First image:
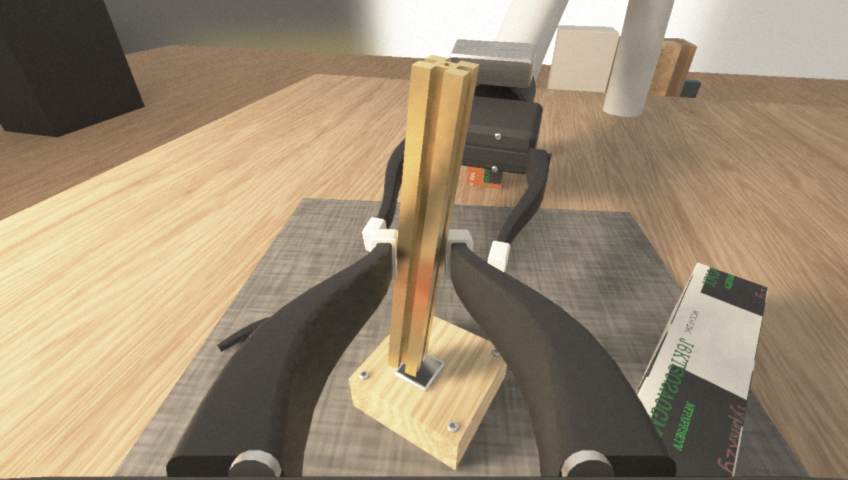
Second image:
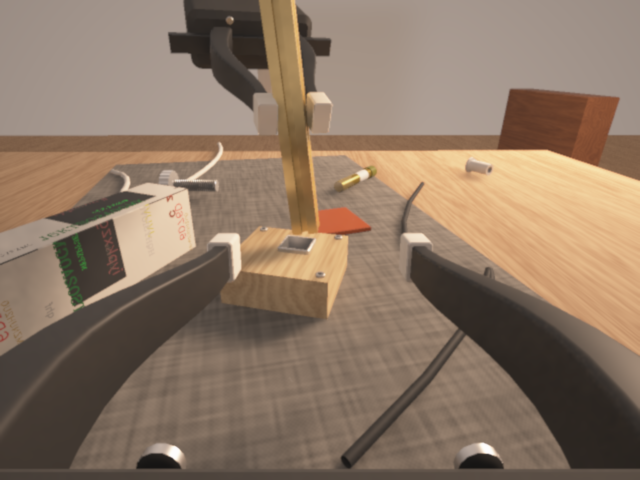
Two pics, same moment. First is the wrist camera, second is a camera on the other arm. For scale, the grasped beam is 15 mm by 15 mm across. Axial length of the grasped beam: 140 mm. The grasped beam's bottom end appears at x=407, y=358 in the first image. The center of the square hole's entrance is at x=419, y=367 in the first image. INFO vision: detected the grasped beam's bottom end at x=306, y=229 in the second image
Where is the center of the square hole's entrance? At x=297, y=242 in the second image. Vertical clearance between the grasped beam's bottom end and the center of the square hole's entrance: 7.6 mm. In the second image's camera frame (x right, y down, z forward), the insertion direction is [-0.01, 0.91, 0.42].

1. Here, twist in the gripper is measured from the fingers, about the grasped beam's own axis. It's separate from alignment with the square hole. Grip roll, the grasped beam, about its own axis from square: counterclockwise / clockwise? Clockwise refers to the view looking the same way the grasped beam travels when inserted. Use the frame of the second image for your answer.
Clockwise
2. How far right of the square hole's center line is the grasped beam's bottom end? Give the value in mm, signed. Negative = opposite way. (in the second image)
5.6
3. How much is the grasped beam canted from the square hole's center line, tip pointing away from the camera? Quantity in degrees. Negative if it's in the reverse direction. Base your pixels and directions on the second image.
-2.0
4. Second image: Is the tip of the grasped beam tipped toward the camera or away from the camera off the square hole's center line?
Toward
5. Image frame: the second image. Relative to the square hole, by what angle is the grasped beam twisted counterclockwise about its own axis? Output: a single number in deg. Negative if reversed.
9.6
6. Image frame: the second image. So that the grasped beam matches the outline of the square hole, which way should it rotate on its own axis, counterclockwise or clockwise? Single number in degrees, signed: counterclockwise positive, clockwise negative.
-9.6
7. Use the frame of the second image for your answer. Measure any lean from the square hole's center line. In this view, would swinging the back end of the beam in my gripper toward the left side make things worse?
Yes
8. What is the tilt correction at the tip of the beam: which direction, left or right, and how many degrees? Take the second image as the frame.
Left, 6.4°
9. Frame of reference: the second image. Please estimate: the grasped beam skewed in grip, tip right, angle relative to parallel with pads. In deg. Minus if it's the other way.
5.7
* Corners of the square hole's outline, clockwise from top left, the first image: x=415, y=349, x=442, y=362, x=425, y=387, x=397, y=371
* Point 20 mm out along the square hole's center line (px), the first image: x=419, y=340
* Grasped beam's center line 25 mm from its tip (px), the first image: x=411, y=326
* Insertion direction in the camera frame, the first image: [0.00, 0.83, 0.56]
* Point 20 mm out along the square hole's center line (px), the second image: x=296, y=211
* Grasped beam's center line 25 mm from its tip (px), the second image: x=301, y=189
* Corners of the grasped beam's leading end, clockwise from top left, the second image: x=295, y=225, x=319, y=224, x=317, y=233, x=292, y=235
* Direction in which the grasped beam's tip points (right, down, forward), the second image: [0.10, 0.91, 0.39]
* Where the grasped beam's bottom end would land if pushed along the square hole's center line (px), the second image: x=306, y=240
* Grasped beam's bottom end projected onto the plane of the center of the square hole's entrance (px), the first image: x=407, y=368
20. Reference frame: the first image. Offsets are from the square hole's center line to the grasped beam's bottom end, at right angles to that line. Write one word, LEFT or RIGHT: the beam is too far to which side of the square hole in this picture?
LEFT
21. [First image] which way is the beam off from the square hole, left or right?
left
